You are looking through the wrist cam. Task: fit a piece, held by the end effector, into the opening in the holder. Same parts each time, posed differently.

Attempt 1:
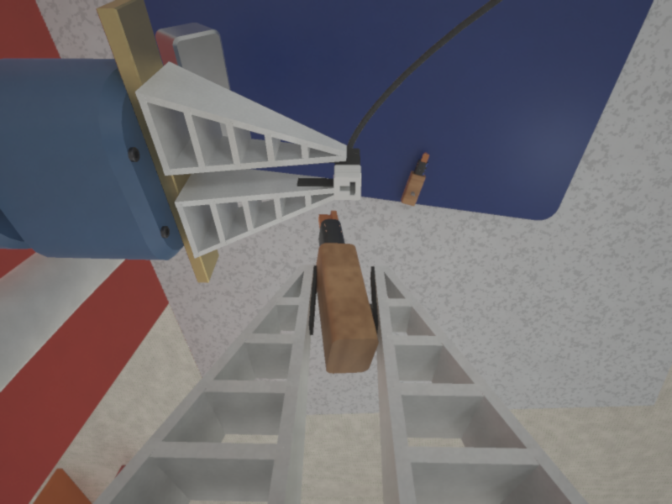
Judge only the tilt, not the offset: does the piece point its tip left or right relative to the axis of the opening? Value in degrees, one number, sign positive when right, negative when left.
-8.4

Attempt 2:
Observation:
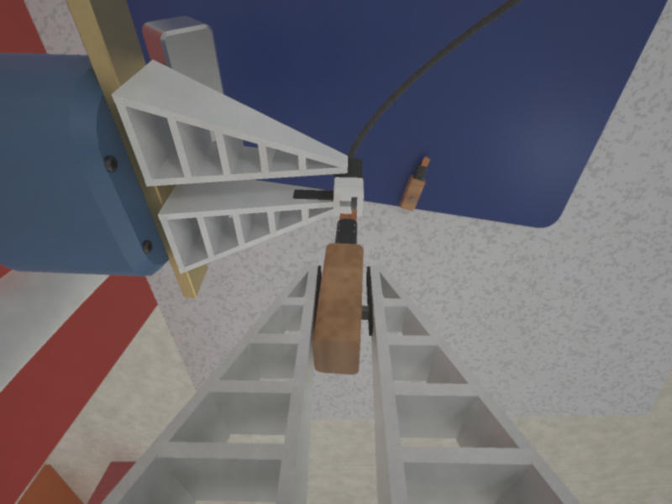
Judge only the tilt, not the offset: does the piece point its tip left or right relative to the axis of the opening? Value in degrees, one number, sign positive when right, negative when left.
3.1

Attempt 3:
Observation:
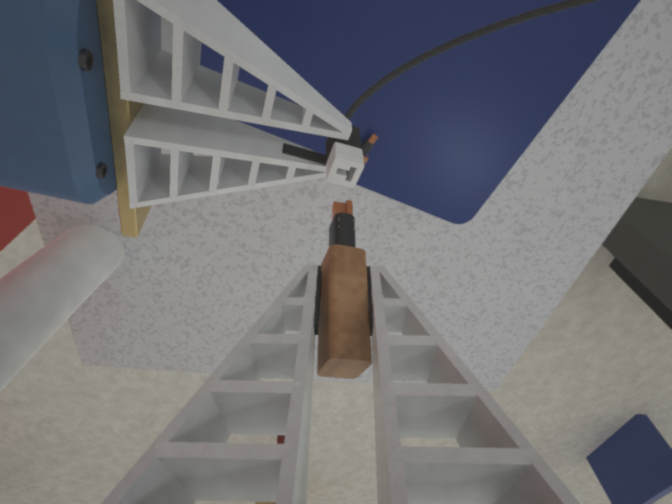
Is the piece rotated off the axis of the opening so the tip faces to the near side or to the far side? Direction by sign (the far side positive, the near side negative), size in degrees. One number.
-6.0
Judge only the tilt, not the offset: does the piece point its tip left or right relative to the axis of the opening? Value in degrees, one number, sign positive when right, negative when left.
2.1

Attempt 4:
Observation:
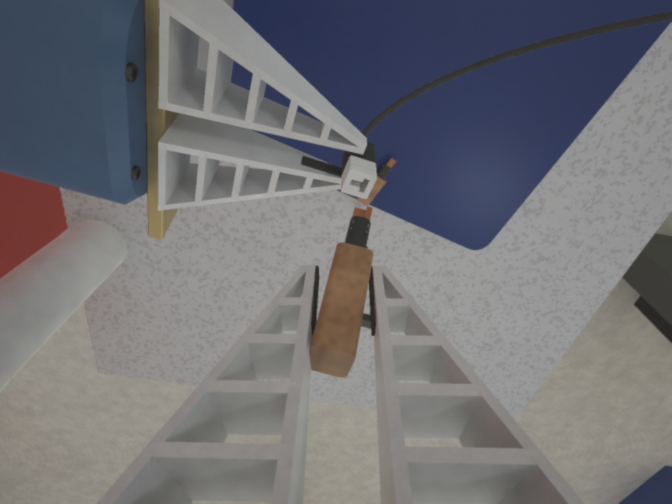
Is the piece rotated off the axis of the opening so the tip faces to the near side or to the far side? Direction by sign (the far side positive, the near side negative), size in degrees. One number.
-3.2
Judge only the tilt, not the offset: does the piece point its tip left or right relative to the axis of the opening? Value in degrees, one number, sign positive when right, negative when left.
9.4

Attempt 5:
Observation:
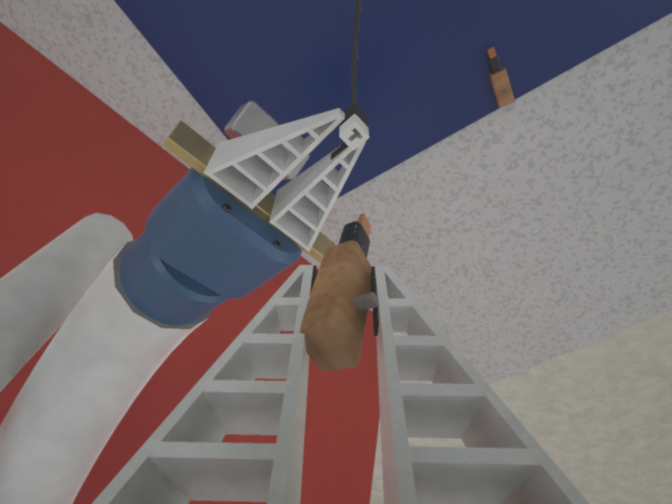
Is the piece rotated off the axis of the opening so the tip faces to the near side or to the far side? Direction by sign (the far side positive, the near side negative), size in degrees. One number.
5.3
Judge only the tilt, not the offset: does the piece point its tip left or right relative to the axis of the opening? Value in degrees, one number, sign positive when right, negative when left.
9.4

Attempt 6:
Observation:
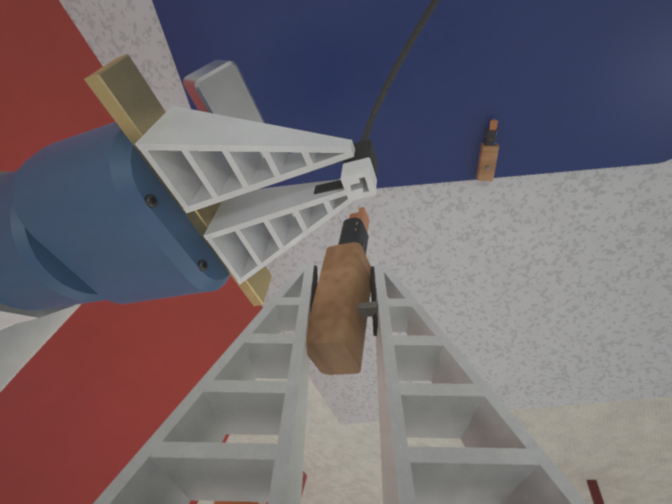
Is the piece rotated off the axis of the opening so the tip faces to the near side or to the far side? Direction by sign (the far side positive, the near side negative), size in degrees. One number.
-1.5
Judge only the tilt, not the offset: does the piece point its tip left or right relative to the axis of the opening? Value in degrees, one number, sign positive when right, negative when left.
3.4

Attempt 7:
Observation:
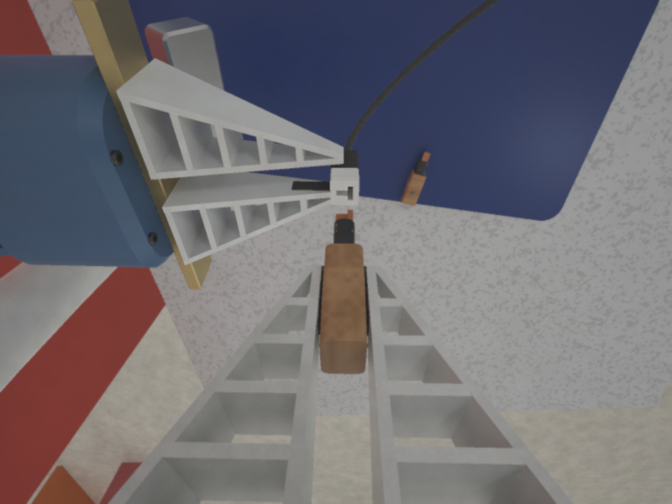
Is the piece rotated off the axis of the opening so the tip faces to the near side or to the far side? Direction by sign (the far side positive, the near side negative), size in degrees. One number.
0.0
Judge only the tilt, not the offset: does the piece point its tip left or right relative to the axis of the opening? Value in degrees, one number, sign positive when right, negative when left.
0.0

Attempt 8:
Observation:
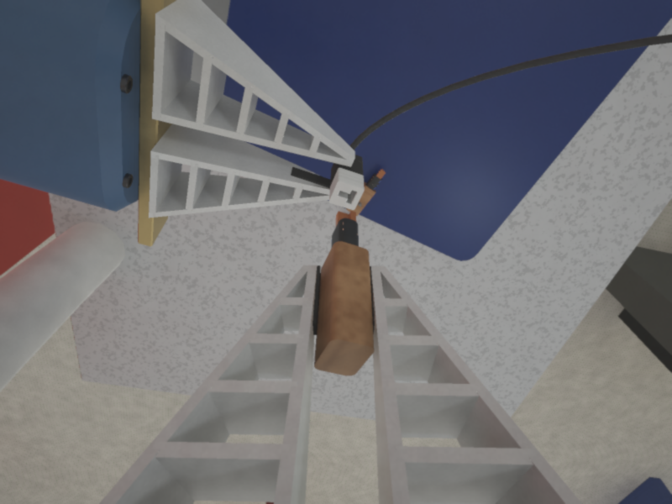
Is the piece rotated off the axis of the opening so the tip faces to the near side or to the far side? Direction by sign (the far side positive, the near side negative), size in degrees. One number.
0.0
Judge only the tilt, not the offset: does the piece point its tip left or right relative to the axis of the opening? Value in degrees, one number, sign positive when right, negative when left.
0.0
